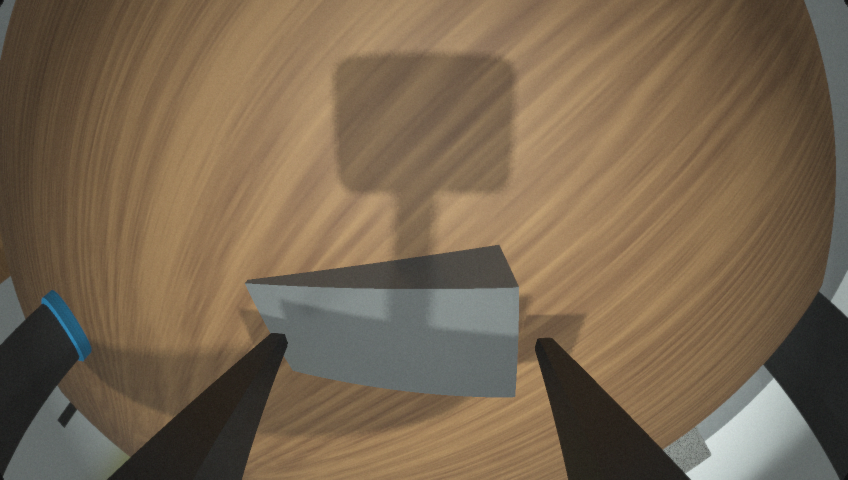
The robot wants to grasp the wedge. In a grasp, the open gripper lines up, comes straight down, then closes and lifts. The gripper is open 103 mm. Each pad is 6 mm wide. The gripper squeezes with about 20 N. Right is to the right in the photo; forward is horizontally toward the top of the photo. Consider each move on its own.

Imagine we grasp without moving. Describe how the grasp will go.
It slips out of the fingers as they lift.

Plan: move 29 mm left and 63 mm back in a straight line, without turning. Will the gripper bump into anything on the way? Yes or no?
Yes
